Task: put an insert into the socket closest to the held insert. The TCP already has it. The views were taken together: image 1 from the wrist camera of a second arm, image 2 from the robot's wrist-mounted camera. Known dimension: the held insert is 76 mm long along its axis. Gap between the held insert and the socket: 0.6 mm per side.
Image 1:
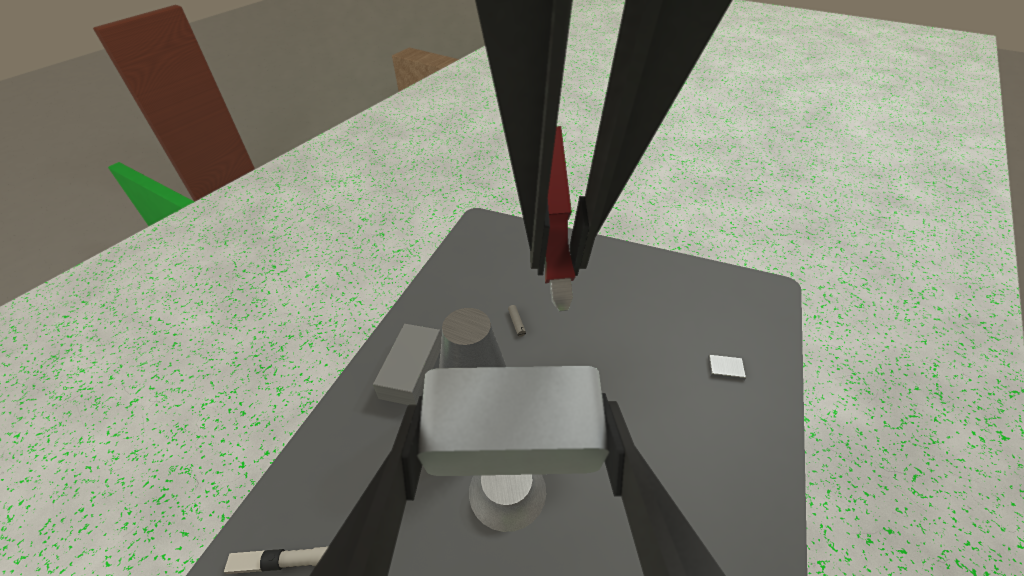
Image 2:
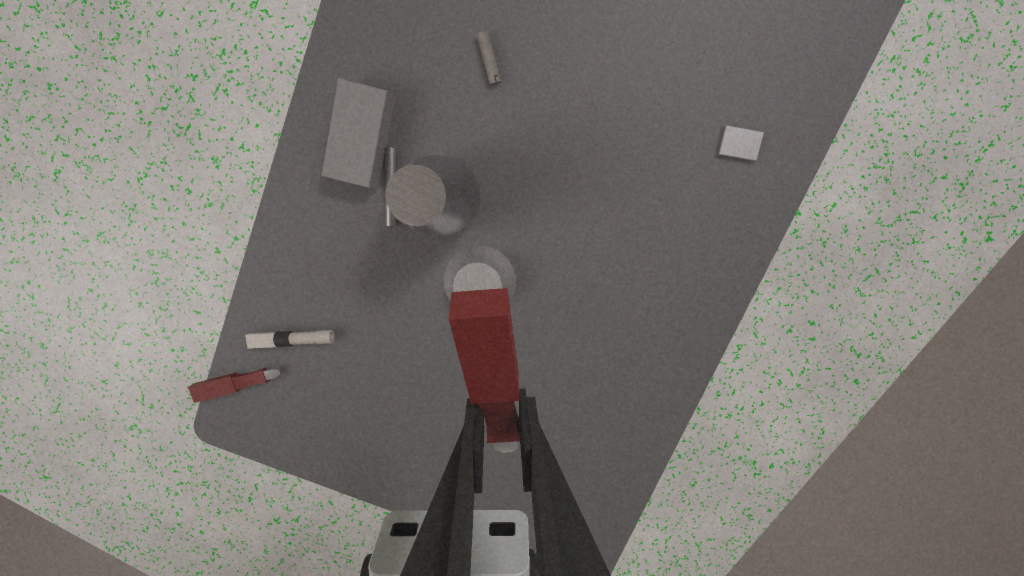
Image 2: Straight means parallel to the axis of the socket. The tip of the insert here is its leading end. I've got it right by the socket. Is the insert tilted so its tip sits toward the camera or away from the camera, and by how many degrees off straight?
Tip away from the camera, 23°
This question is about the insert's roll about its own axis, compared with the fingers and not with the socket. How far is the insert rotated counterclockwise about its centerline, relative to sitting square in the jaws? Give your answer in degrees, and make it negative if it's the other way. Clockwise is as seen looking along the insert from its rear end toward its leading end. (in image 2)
-1
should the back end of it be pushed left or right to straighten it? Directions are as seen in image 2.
right
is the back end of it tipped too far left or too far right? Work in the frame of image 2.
left
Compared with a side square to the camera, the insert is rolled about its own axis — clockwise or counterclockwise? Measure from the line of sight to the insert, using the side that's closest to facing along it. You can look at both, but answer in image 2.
Clockwise
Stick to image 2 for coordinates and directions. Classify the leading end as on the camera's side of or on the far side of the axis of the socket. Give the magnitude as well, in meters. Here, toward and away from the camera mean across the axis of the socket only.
0.0031 m to the far side
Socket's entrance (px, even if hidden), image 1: (564, 389)
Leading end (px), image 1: (563, 310)
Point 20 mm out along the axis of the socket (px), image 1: (560, 338)
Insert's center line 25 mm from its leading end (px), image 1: (556, 249)
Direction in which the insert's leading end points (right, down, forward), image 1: [0.10, 0.98, -0.18]
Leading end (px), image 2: (507, 449)
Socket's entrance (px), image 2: (502, 528)
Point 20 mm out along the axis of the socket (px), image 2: (501, 487)
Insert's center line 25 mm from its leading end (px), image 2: (500, 412)
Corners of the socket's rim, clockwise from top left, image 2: (490, 522), (514, 522), (514, 535), (489, 535)
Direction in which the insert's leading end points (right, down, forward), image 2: [0.08, 0.71, 0.70]
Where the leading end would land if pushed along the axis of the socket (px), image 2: (508, 522)
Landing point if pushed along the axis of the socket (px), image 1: (570, 392)
